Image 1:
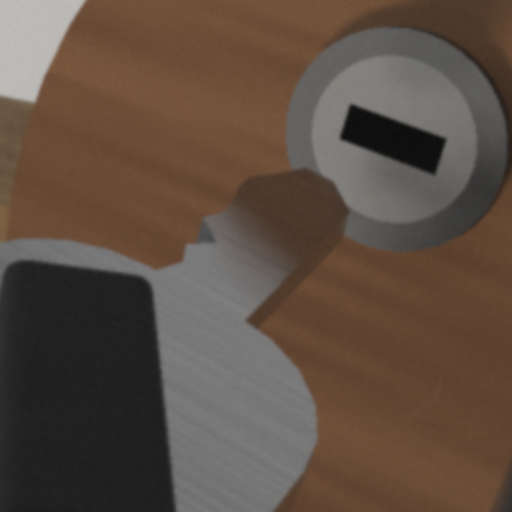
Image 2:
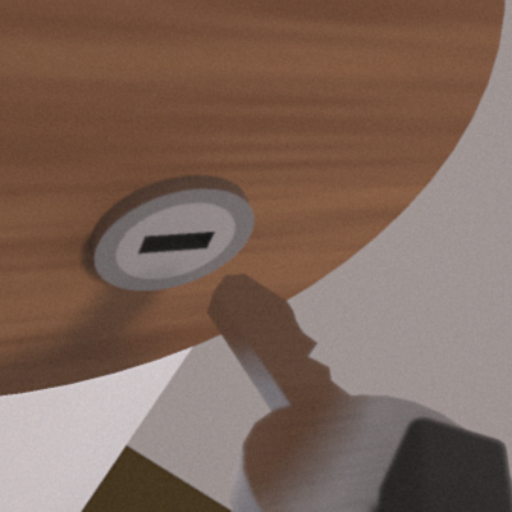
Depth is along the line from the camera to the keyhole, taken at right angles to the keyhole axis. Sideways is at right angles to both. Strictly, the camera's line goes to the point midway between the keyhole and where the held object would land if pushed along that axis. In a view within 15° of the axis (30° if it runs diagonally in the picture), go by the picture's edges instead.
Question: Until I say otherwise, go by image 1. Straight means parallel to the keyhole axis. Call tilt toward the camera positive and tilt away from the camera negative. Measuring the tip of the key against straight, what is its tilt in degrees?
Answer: +11°
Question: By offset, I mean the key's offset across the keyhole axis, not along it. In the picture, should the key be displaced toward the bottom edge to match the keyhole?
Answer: No
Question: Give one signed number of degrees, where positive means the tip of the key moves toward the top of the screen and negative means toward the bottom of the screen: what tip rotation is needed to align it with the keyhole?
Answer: -14
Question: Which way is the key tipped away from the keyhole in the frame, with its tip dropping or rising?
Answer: rising
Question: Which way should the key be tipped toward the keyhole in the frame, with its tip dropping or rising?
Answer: dropping
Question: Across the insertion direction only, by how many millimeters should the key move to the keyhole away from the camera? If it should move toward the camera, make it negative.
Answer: -4.3 mm
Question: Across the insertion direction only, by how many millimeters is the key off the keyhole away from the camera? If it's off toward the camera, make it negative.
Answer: +4.3 mm
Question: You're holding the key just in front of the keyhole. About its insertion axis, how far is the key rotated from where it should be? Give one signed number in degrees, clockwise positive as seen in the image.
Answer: +5°
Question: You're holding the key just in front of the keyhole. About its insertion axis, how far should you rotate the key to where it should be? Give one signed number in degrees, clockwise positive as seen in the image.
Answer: -5°
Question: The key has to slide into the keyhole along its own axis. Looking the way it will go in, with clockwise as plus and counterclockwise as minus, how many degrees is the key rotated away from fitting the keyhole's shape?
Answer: +5°
